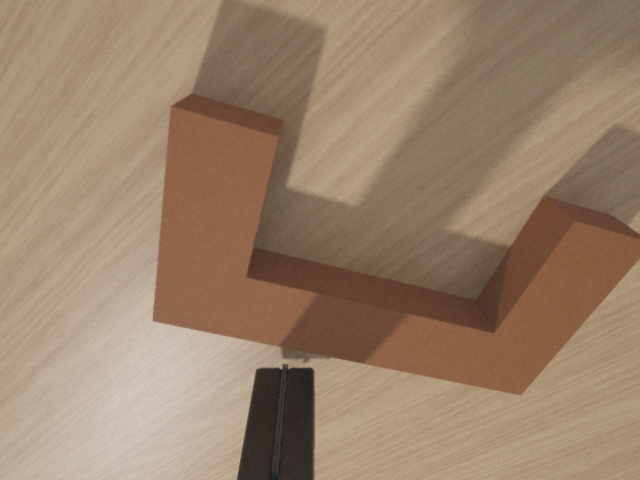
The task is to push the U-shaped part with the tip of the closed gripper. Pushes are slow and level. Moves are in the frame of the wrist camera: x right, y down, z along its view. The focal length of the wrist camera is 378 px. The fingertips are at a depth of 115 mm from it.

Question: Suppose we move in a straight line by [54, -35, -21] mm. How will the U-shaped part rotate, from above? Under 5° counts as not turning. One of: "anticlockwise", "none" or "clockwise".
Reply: anticlockwise
